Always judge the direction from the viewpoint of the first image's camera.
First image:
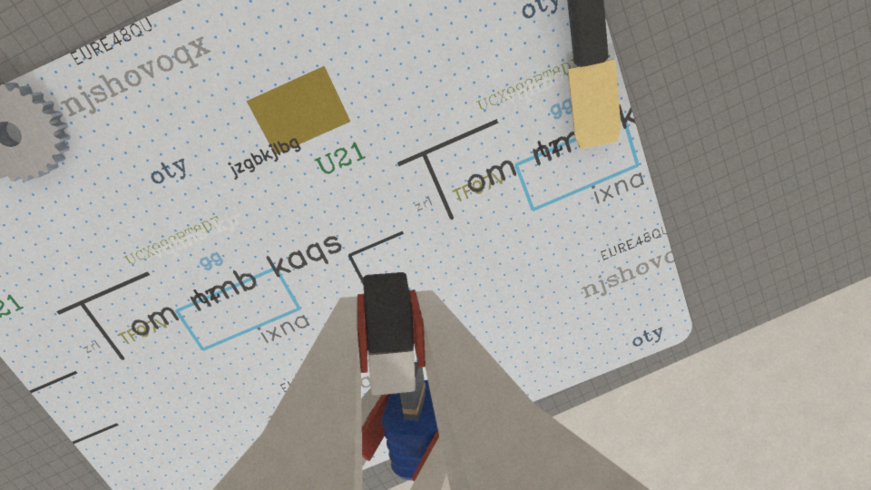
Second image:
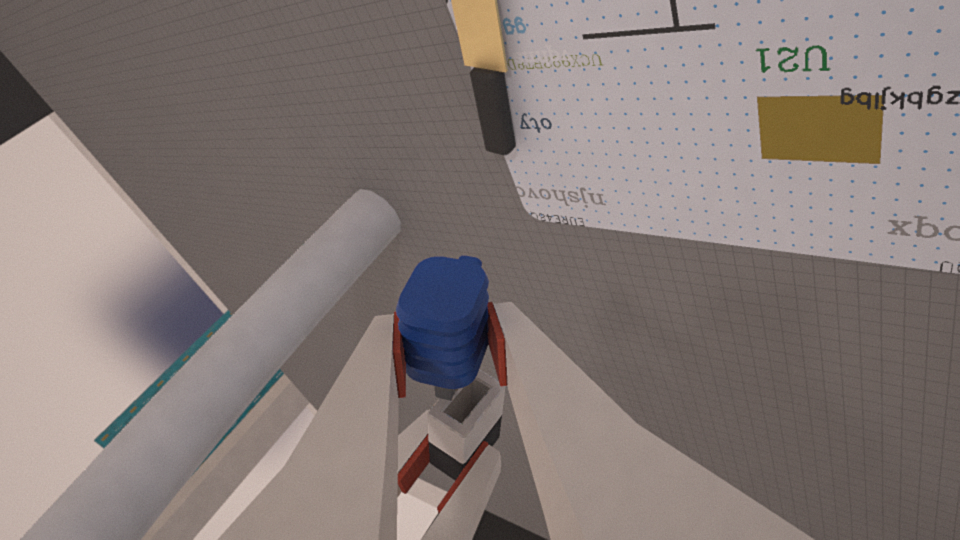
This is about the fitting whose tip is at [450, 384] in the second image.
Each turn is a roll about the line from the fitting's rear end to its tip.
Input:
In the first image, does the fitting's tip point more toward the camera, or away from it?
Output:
Toward
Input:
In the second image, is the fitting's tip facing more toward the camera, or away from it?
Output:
Away
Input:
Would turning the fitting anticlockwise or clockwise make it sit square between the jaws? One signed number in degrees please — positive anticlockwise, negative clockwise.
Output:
-23
